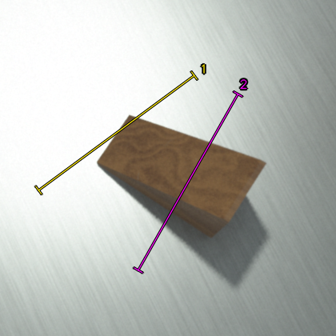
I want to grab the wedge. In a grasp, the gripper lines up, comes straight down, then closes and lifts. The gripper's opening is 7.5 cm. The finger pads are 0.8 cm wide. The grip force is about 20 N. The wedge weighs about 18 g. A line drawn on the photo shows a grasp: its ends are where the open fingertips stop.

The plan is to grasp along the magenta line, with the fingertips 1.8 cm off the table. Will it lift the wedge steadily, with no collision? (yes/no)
yes
